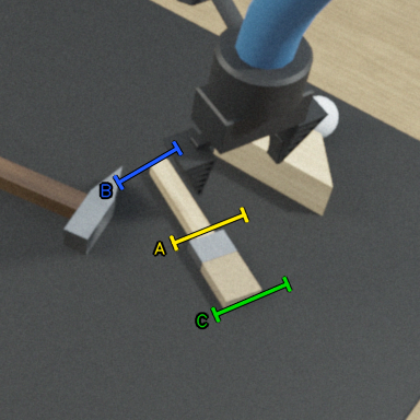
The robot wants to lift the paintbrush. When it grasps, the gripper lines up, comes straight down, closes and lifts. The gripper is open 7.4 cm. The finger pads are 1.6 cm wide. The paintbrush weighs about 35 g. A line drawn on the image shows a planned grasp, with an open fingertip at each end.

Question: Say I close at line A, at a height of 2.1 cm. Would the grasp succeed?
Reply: No.
